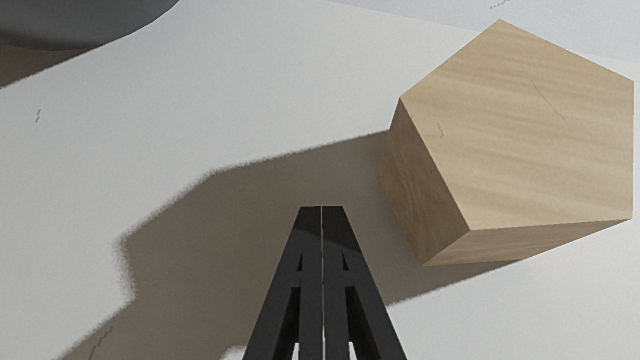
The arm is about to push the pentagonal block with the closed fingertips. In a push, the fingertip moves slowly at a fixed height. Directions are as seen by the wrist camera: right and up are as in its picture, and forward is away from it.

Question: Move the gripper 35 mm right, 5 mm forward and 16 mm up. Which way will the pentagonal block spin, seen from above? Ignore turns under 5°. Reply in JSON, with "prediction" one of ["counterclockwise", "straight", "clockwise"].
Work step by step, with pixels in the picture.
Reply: The push goes from [321, 225] to [470, 155].
In the picture, it goes mostly right.
The center of mass is at [486, 164]. Projected to the push's height, it's at [479, 172].
The push's line passes above the center of mass.
Pushing right, above the center of mass, turns it clockwise.
Answer: {"prediction": "clockwise"}

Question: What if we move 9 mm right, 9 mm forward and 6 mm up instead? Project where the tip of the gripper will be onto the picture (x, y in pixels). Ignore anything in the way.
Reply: [359, 195]

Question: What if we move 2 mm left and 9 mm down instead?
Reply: [310, 266]

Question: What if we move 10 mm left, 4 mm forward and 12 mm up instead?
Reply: [278, 170]
